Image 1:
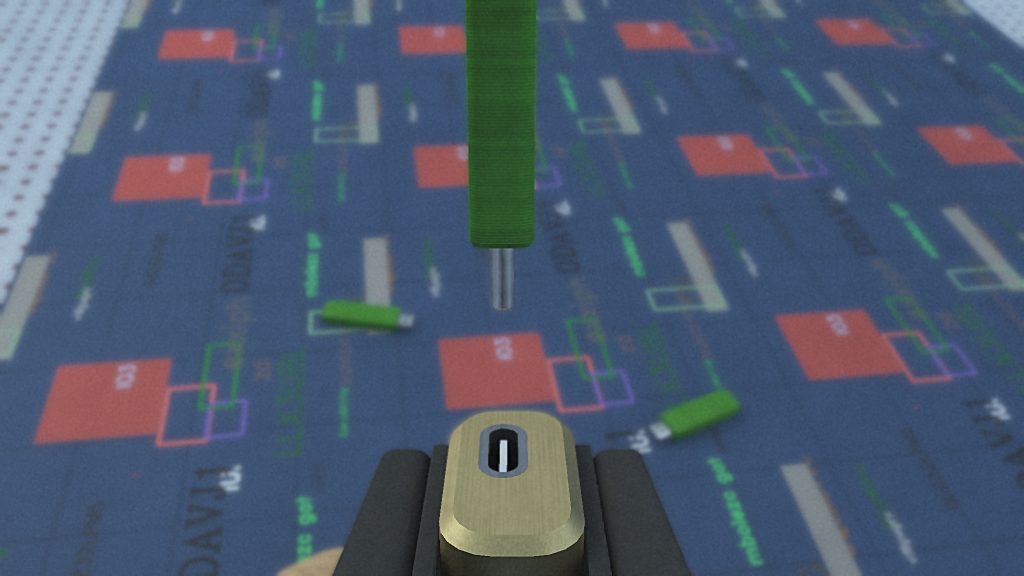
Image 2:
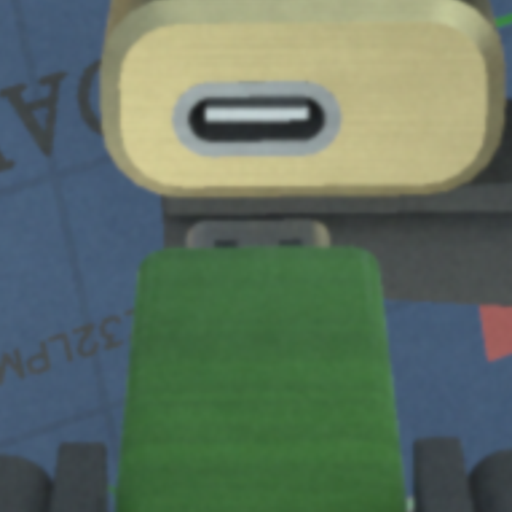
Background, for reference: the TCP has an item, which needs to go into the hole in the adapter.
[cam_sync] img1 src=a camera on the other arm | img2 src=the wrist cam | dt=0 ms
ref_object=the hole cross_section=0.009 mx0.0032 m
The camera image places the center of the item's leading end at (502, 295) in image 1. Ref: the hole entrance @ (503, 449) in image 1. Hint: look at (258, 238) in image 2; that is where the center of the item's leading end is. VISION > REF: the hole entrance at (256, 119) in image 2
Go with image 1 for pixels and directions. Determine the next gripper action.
It's lined up and straight, so slide it straight in.
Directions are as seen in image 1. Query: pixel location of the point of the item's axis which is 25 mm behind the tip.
(501, 39)
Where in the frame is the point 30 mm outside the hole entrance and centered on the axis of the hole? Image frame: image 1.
(502, 178)
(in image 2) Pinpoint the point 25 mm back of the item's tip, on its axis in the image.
(260, 465)
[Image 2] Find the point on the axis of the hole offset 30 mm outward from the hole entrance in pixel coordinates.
(259, 337)
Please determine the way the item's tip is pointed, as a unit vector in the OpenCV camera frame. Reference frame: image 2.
[-0.02, -0.35, 0.93]
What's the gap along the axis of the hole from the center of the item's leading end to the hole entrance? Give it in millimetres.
17.9 mm
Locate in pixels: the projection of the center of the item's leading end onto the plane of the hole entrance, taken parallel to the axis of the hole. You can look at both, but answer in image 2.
(256, 119)
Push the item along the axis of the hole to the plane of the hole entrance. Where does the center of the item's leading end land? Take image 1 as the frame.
(503, 449)
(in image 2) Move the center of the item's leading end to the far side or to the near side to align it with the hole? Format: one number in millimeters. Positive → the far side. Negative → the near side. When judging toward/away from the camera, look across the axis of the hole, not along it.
0.0
